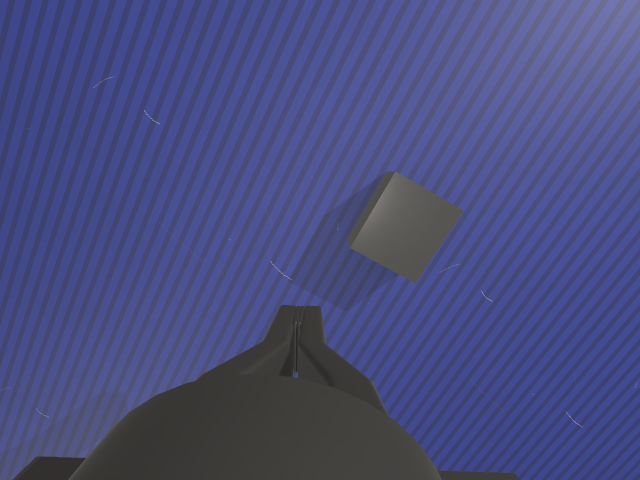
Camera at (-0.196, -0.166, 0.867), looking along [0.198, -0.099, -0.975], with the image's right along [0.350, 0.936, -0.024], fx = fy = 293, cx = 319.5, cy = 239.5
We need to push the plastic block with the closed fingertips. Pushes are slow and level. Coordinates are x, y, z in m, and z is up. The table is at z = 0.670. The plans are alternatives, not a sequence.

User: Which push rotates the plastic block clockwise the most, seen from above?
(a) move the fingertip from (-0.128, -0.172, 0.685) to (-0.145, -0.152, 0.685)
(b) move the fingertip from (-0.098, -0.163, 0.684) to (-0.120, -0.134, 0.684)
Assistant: (a)

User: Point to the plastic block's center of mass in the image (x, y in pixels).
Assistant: (400, 225)

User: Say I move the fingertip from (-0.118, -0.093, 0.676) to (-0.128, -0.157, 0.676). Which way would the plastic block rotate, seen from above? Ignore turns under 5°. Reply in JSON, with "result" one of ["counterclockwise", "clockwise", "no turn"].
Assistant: {"result": "clockwise"}

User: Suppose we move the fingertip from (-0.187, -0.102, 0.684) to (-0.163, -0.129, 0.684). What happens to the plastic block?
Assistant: It slides, and turns counterclockwise by about 20° (seen from above).

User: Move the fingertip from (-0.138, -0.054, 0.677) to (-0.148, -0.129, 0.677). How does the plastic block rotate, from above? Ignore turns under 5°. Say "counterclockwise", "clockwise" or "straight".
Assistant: counterclockwise

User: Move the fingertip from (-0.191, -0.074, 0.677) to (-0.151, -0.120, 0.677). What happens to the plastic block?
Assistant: It slides, and turns clockwise by about 10° (seen from above).

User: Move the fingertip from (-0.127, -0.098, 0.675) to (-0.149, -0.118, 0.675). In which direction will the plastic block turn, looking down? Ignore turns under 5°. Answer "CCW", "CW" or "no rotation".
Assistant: CCW

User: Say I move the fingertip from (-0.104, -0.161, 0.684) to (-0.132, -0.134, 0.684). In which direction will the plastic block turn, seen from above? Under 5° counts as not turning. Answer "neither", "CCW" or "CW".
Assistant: CCW

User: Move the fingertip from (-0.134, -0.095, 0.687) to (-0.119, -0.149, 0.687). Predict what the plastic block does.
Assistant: It slides, and turns clockwise by about 20° (seen from above).
